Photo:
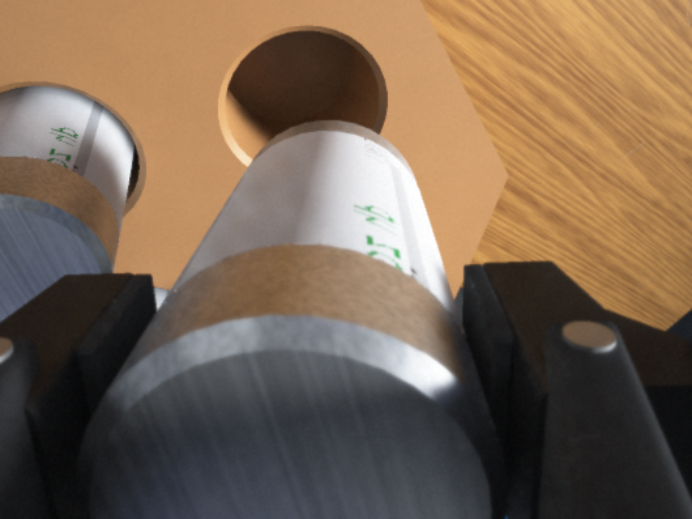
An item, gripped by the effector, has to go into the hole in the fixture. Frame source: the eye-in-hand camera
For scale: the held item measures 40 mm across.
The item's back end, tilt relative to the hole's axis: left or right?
left
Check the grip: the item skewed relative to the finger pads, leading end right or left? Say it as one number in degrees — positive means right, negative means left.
0
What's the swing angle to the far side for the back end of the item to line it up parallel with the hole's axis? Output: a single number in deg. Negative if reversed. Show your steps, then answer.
If it were straight, the item would be seen about 36° from end-on
It's seen about 19° from end-on
Its back end leans 36 - 19 = 17° to the near side, so its leading end points to the far side
=> 17
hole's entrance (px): (305, 110)
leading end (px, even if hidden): (330, 206)
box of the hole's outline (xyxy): [225, 33, 381, 176]
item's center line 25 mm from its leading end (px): (324, 250)
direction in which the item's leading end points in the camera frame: [-0.01, -0.33, 0.95]
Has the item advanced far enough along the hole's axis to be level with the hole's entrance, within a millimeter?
no
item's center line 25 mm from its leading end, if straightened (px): (353, 278)
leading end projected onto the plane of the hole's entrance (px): (300, 115)
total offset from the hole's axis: 2.0 mm
